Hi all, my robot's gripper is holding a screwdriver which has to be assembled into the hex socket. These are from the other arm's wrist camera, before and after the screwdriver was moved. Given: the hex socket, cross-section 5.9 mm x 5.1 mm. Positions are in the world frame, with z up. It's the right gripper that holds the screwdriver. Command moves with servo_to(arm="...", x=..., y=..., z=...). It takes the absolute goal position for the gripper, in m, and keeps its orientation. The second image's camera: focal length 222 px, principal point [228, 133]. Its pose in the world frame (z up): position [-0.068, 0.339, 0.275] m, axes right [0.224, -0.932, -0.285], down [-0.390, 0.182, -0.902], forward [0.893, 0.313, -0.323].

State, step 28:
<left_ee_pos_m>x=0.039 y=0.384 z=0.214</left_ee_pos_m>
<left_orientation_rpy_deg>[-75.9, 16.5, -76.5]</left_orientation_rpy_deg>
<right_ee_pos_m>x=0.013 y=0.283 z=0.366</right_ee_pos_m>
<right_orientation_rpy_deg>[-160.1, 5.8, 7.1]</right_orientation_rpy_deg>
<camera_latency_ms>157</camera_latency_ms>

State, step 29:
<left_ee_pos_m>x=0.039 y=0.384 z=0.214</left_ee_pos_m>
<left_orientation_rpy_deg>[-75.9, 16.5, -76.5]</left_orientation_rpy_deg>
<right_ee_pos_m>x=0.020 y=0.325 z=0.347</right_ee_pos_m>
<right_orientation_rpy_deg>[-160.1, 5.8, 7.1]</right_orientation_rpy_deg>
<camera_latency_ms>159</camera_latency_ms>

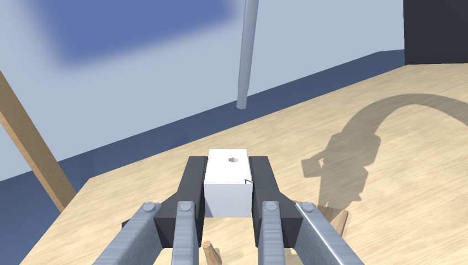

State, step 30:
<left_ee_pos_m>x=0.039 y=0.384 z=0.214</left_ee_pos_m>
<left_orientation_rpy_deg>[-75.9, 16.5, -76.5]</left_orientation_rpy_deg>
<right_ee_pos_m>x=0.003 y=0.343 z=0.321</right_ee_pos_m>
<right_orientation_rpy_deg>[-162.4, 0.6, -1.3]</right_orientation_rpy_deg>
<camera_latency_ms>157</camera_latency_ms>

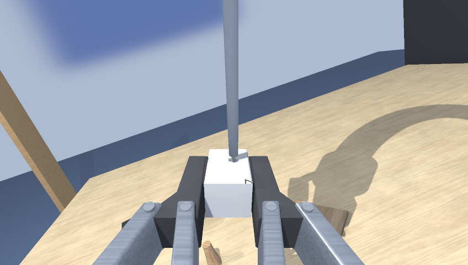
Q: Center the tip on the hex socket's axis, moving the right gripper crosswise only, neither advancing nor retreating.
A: servo_to(arm="right", x=0.003, y=0.343, z=0.321)
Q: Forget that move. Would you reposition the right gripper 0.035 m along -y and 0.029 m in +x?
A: servo_to(arm="right", x=0.032, y=0.308, z=0.321)
